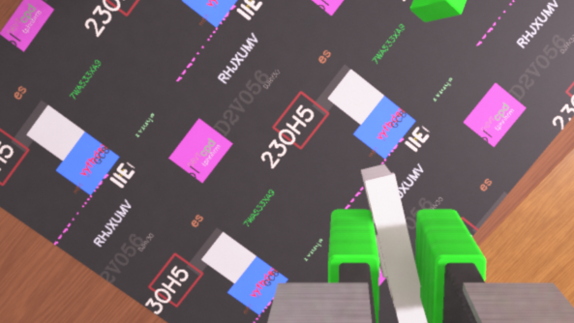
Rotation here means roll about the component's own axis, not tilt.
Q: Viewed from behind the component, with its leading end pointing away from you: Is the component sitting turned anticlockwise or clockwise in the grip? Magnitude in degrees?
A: 13° anticlockwise
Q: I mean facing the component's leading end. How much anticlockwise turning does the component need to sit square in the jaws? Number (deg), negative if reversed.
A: +13
